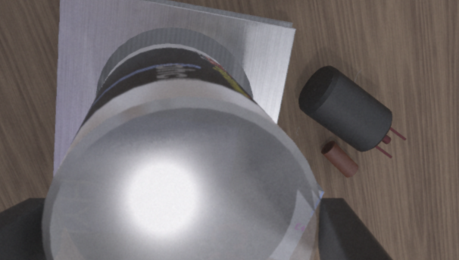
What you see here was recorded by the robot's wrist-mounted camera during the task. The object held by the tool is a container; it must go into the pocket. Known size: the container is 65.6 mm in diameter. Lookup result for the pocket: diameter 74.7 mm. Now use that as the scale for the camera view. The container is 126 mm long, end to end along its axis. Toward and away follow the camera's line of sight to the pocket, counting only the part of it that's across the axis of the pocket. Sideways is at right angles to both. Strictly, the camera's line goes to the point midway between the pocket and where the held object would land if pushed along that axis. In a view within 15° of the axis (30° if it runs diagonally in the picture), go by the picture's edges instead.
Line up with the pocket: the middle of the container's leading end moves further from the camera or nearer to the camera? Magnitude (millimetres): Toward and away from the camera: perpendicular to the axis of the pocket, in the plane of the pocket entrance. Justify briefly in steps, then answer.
Leading end at (171, 116), pocket at (175, 108)
Gap along the axis ≈ 7.2 mm
Pushed straight in, it lands at (173, 112)
Its miss has a component of 4.2 px further from the camera
Scale that way ≈ 2.03 px/mm
Offset = 4.2 / 2.03 = 2.1 mm
Final answer: 2.1 mm nearer
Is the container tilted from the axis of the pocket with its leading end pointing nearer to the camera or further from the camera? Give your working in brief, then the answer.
Leading end at (171, 116)
50 mm back along its center line: (176, 146)
If it were straight, that would be at (154, 148)
The difference has a component of 11.5 px nearer to the camera
At about 2.55 px/mm, that's 11.5 / 2.55 = 4.5 mm
Its tail end leans asin(4.5 / 50) = 5° that way, so its leading end points further from the camera
Final answer: further
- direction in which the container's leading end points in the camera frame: [-0.21, -0.33, 0.92]
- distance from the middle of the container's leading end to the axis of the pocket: 2.1 mm
